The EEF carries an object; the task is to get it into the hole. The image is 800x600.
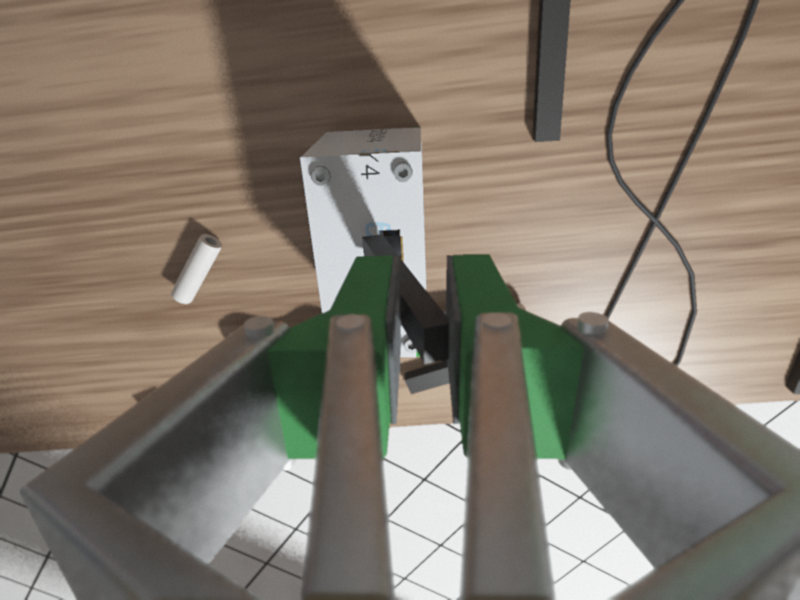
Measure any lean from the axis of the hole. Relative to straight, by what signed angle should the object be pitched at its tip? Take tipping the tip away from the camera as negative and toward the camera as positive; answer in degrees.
+4.4°
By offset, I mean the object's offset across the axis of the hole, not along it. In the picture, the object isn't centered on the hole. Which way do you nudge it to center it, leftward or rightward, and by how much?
Rightward, 5 mm
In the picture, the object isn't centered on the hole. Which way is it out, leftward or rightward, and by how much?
Leftward, 5 mm
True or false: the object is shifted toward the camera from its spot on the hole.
False
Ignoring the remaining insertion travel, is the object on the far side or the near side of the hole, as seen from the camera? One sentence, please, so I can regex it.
It is on the far side.
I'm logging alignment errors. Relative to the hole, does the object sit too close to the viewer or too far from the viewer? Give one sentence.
It sits too far from the viewer.
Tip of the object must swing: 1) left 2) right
2
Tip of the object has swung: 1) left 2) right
1
